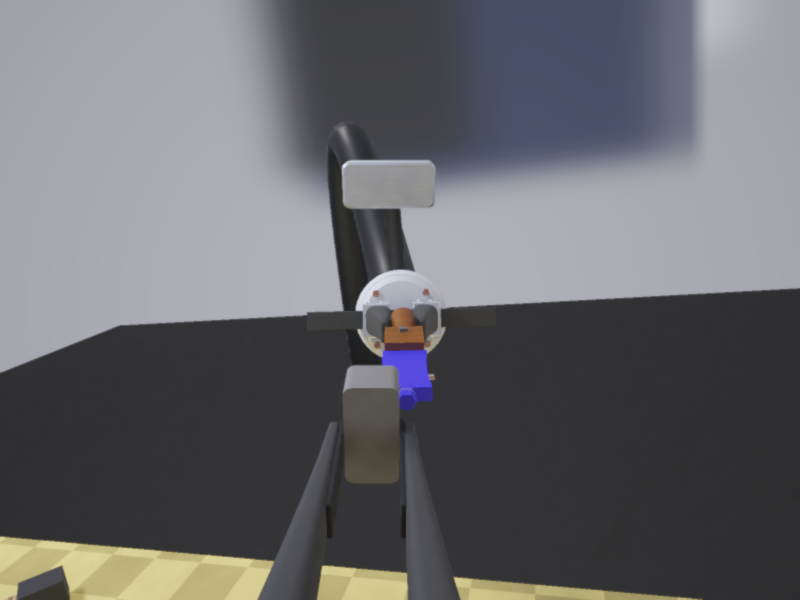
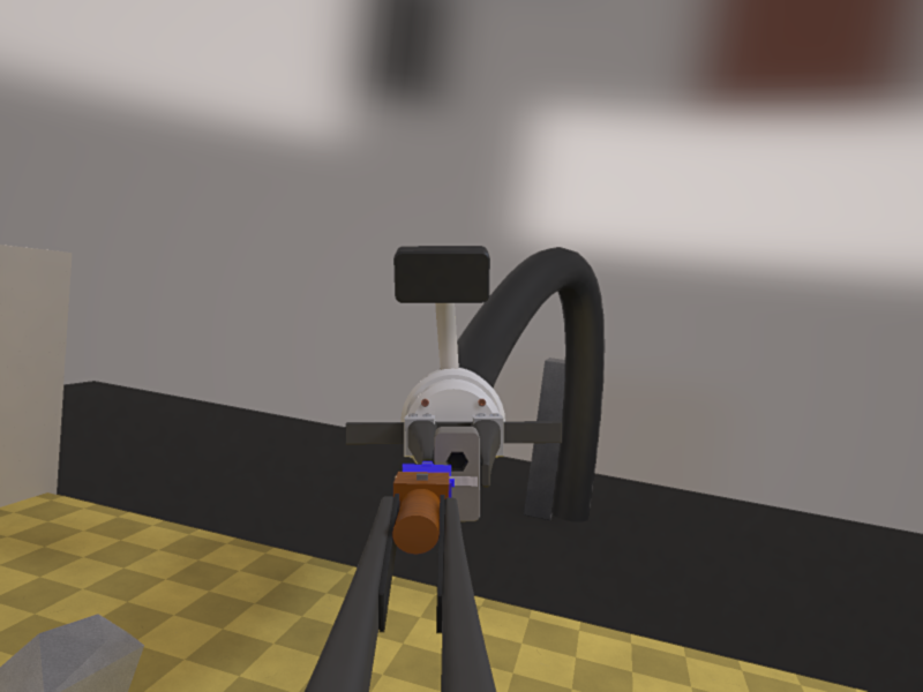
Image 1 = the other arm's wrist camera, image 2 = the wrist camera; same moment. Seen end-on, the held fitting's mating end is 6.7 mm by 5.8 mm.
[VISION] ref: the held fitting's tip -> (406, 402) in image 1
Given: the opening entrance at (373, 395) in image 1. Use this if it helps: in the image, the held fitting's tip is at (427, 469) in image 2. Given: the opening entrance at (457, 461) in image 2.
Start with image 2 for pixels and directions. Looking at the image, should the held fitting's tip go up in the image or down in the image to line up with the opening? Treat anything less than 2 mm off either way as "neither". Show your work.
Tip at (427, 469), opening at (457, 461)
Gap along the axis ≈ 0.1 mm
Pushed straight in, it lands at (427, 469)
Its miss has a component of 7.4 px down in the image
Scale that way ≈ 2.69 px/mm
Offset = 7.4 / 2.69 = 2.8 mm
Answer: up

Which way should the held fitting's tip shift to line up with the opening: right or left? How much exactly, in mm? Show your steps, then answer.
Tip at (427, 469), opening at (457, 461)
Gap along the axis ≈ 0.1 mm
Pushed straight in, it lands at (427, 469)
Its miss has a component of 30.0 px left
Scale that way ≈ 2.69 px/mm
Offset = 30.0 / 2.69 = 11.2 mm
Answer: 11.2 mm right

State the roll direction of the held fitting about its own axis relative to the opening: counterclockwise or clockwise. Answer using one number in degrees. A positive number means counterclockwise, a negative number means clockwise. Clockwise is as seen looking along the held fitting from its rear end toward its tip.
-2
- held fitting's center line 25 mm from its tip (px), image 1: (405, 369)
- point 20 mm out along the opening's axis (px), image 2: (458, 472)
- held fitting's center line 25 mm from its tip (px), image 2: (424, 483)
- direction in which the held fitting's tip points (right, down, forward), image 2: [-0.01, 0.00, 1.00]
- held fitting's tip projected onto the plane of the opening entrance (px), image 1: (406, 402)

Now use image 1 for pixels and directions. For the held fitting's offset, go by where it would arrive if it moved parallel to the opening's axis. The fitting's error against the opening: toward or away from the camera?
Away
